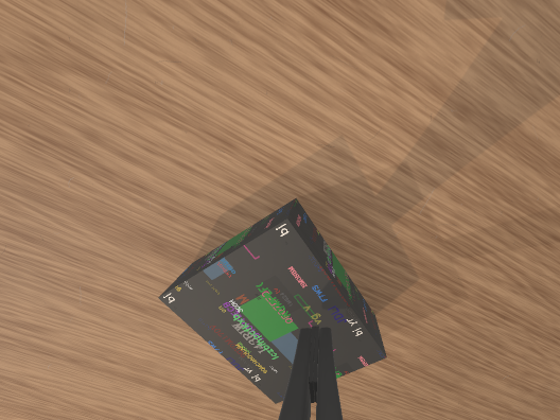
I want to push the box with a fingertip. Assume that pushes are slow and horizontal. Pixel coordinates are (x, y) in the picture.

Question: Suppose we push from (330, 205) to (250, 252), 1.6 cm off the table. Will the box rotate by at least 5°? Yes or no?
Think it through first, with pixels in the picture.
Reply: In the picture, it goes mostly left.
The center of mass is at (285, 307).
The push's line passes above the center of mass.
Pushing left, above the center of mass, turns it counterclockwise.
Answer: Yes
